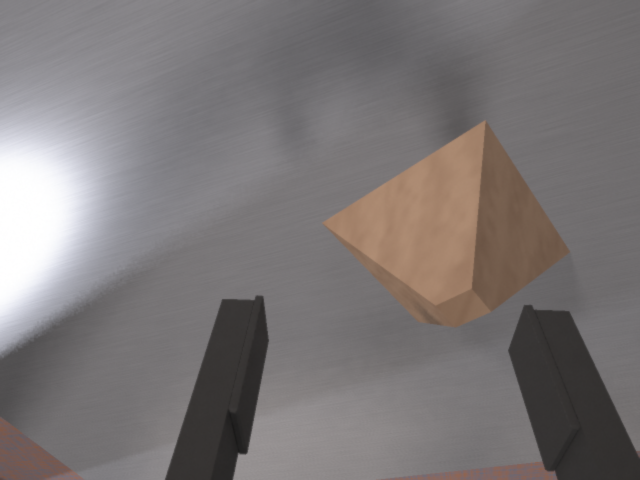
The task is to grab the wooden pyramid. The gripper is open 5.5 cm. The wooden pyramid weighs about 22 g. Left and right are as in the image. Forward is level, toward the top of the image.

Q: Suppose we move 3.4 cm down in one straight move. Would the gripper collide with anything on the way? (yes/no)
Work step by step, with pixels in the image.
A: Path of the gripper's tip: [388, 322] to [382, 230]
Height above the table: 4.5 cm to 1.1 cm
After 1.9 cm, a finger hits the wooden pyramid at [490, 291].
Answer: yes

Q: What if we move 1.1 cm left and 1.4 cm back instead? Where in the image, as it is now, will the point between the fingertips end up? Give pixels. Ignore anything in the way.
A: [339, 360]

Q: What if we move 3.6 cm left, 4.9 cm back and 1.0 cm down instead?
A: [254, 402]

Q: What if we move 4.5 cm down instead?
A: [381, 209]

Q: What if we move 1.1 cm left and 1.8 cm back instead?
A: [337, 370]
